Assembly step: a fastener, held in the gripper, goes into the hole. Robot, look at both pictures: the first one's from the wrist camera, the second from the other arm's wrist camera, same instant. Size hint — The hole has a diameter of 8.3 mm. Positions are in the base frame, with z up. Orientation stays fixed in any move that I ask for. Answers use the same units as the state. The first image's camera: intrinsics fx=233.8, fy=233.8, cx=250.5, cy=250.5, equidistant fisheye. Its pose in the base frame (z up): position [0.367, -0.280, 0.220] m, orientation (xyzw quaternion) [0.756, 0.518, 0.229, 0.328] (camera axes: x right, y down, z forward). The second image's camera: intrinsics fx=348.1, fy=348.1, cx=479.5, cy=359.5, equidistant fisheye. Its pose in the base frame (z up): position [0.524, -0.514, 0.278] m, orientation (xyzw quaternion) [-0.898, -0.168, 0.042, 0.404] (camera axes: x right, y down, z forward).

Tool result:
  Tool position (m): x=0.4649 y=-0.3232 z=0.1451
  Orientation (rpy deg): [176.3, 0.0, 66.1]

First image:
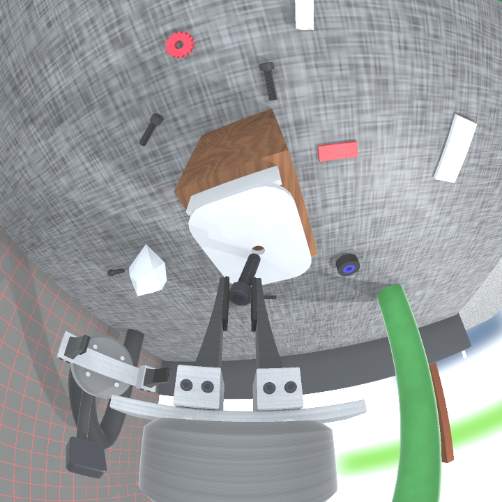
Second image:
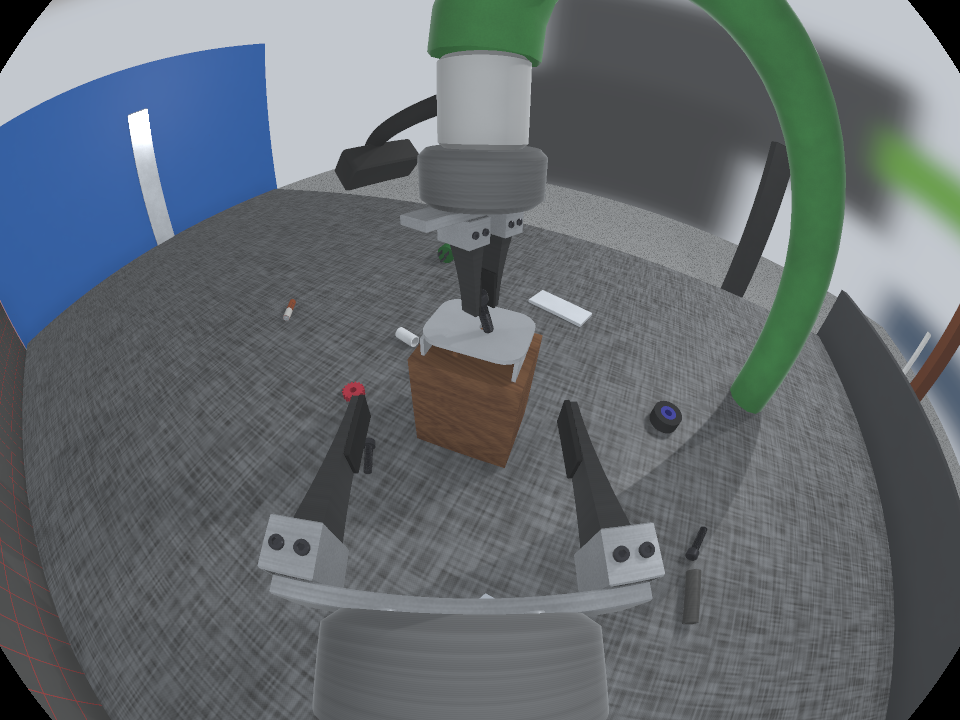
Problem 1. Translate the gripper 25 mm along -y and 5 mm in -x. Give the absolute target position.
x=0.4599 y=-0.3482 z=0.1451
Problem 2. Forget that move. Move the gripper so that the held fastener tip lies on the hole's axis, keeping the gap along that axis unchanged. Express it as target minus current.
x=-0.0044 y=0.0039 z=0.0000
